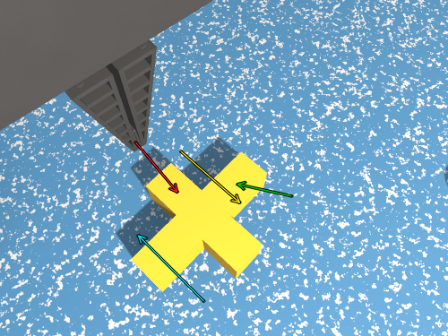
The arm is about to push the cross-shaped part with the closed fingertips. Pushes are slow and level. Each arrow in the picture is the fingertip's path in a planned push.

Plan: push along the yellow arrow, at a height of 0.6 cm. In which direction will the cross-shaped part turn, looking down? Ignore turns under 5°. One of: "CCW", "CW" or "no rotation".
CW
